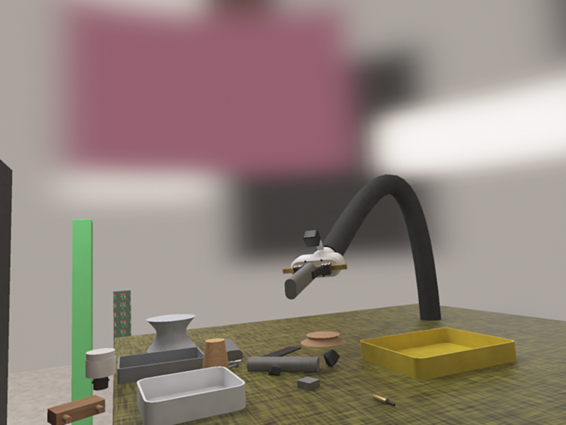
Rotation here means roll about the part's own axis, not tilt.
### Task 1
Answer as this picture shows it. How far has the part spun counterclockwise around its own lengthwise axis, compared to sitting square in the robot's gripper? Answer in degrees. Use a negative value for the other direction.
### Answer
-5.4
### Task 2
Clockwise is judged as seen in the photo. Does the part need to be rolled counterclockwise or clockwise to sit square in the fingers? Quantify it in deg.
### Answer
counterclockwise, 5.4°
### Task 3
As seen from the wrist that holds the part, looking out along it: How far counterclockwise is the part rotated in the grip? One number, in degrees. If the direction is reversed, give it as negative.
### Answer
+5.4
